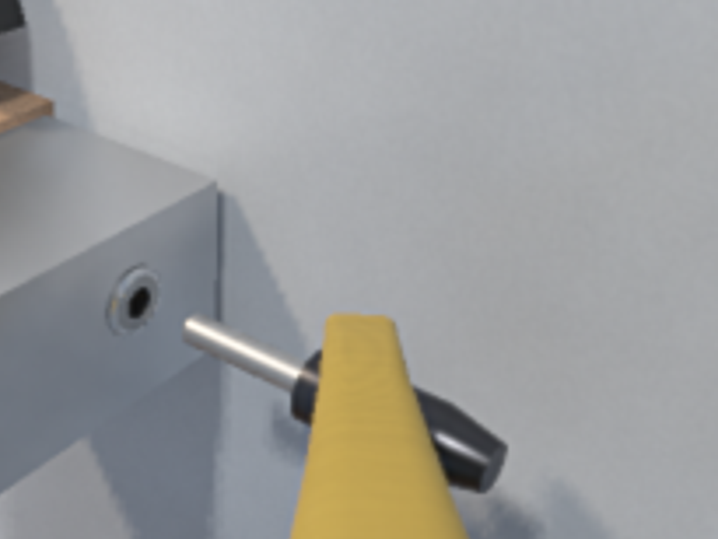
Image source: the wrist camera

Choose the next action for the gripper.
It's lined up and straight, so guide it straight in.
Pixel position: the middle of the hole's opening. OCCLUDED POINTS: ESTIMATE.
(138, 303)
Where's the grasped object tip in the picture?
(189, 326)
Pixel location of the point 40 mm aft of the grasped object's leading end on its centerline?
(485, 464)
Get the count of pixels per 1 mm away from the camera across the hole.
4.8
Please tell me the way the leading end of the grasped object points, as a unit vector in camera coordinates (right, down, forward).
[-0.83, -0.36, 0.43]
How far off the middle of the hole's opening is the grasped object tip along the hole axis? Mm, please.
8.1 mm
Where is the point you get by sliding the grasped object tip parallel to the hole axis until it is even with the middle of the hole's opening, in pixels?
(138, 303)
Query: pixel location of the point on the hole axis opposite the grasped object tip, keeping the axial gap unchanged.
(189, 326)
